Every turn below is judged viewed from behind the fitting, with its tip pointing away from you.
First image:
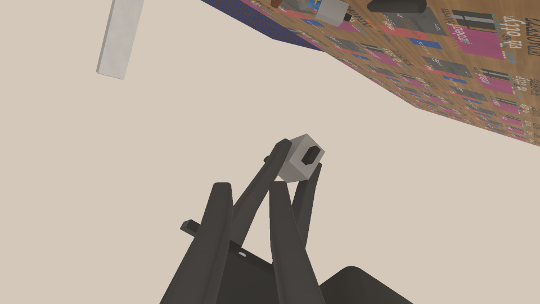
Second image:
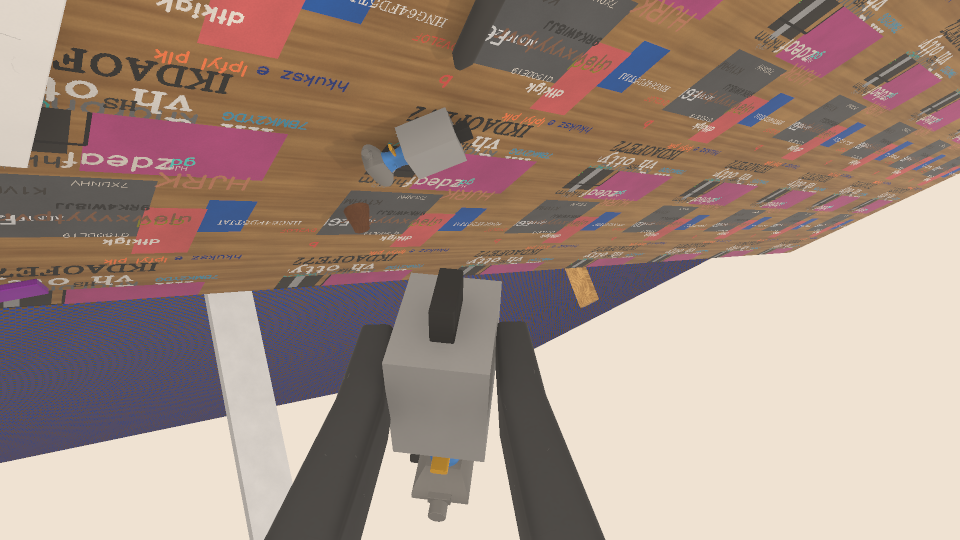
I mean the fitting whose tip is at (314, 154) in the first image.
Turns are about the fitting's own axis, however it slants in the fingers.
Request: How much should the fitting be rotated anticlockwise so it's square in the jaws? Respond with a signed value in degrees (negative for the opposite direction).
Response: -8
